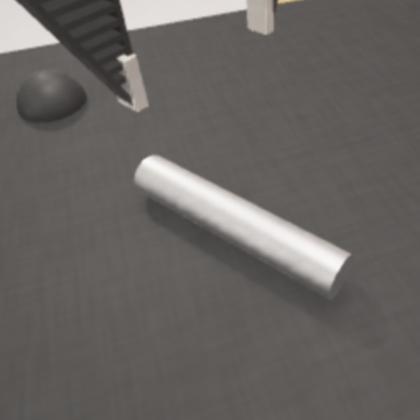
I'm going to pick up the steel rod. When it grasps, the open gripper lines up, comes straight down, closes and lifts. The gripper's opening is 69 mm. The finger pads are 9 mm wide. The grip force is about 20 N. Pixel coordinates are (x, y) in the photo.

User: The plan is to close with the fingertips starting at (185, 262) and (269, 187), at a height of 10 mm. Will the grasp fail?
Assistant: No.
